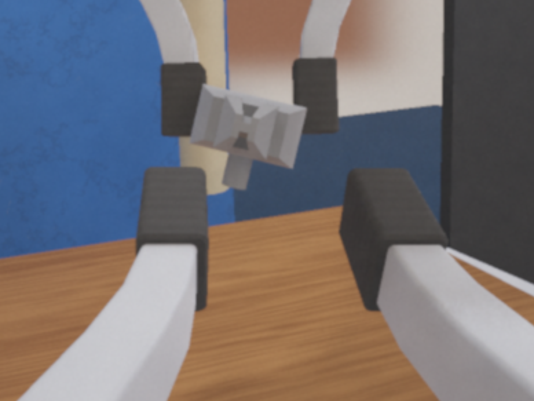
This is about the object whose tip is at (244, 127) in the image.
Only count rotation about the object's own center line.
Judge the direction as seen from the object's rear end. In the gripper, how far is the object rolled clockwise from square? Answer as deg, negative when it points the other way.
-15

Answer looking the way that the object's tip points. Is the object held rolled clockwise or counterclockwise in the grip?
counterclockwise
